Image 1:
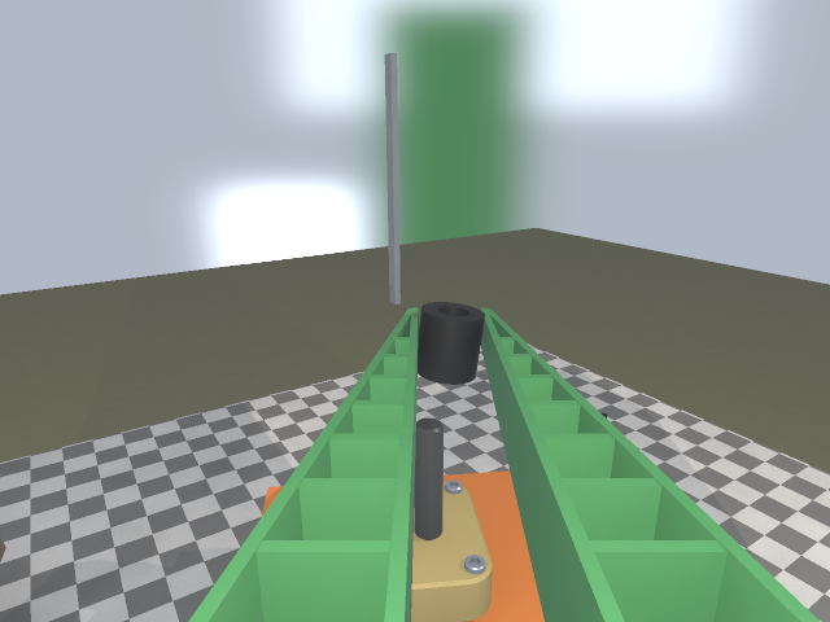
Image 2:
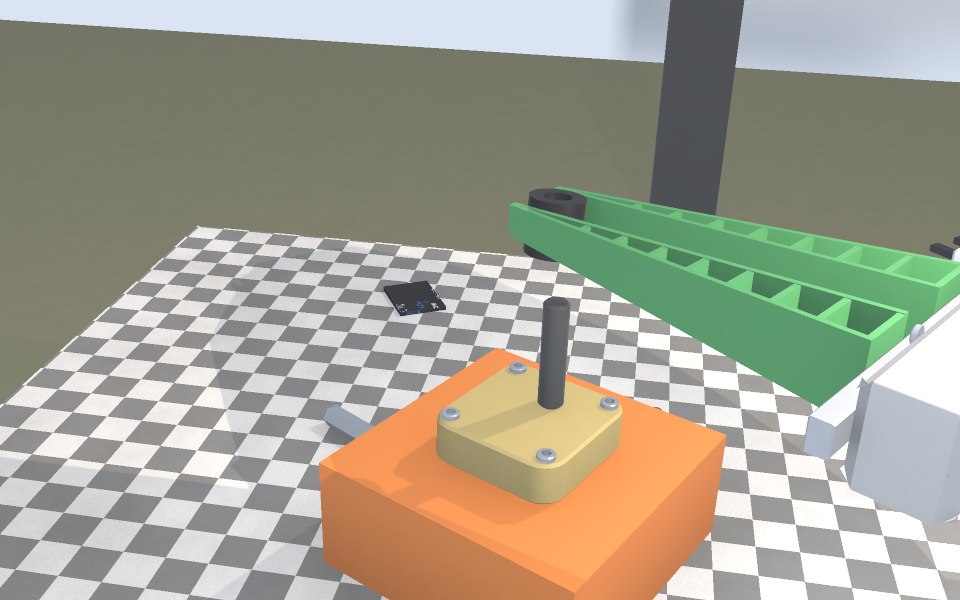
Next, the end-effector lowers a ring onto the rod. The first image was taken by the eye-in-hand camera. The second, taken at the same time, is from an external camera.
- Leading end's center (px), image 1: [445, 371]
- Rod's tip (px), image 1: [428, 423]
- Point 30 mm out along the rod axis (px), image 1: [429, 325]
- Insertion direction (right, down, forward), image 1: [0.00, 0.95, 0.32]
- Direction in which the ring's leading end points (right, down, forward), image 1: [-0.12, 0.95, 0.30]
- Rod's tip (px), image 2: [557, 301]
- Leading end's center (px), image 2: [551, 253]
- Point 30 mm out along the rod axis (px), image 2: [562, 213]
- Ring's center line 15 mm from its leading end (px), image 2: [556, 207]
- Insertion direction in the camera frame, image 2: [-0.03, 0.90, 0.44]
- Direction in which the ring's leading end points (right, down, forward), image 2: [-0.09, 0.93, 0.34]
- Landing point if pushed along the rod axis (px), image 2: [549, 289]
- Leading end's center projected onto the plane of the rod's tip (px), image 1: [444, 411]
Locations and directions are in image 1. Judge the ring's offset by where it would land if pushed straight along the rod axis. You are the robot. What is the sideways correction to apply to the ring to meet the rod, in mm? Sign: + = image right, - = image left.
-4.6 mm
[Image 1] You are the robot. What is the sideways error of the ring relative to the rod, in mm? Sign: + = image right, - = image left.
+4.6 mm
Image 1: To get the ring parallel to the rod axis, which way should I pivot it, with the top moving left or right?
Left
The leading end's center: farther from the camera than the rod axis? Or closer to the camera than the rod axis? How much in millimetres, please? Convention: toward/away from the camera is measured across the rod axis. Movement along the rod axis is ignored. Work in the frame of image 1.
Farther, 7.4 mm
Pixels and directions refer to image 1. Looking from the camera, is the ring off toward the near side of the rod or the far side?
Far side
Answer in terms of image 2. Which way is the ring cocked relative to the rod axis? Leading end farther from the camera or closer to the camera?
Closer
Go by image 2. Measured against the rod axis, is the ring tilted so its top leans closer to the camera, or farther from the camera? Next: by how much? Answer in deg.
Farther, 6 degrees
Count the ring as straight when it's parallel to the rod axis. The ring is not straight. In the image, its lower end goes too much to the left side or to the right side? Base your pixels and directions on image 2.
left
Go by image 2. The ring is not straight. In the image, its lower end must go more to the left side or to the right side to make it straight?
right
